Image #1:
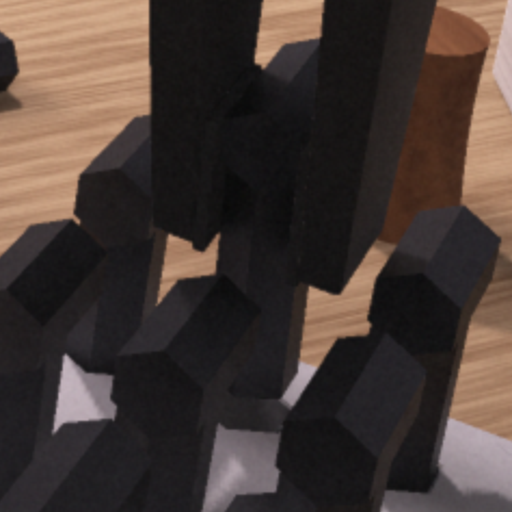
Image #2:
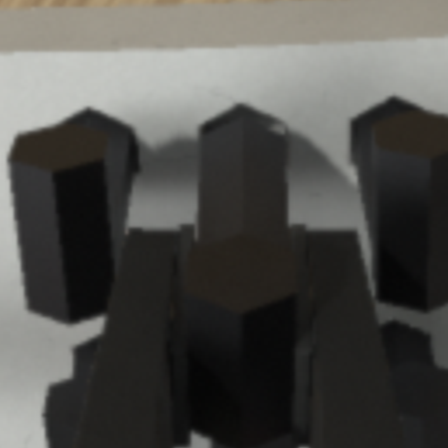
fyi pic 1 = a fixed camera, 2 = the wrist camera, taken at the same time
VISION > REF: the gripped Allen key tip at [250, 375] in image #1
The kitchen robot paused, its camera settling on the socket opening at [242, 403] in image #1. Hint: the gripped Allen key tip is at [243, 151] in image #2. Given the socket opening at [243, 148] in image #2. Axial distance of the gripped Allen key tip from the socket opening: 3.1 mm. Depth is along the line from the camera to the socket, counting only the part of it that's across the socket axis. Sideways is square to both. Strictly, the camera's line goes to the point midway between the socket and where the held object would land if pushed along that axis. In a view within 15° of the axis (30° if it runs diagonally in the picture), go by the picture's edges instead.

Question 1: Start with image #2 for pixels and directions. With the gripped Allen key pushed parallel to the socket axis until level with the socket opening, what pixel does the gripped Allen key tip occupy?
[243, 138]

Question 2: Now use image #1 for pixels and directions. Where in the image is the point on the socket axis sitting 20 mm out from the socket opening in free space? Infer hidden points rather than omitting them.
[271, 245]

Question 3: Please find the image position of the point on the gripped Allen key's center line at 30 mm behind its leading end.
[277, 148]

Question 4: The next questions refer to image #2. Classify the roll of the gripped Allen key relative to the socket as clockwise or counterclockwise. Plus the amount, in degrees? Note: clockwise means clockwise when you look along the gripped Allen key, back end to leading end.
Clockwise, 2°

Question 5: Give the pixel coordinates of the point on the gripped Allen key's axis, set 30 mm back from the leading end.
[241, 352]

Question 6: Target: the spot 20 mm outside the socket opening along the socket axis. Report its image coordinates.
[245, 246]

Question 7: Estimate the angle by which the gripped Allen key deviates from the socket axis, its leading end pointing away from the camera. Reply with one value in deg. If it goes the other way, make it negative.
-8

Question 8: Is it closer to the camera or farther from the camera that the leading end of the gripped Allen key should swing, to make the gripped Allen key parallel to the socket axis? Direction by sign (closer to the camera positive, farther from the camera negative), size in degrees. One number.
-8

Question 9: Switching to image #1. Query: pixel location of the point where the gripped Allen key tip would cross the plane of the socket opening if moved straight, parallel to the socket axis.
[246, 398]

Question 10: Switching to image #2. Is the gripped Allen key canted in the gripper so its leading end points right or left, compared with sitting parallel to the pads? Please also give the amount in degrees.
0°

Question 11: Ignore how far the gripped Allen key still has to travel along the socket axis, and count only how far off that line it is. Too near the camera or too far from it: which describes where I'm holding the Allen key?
Too near the camera.
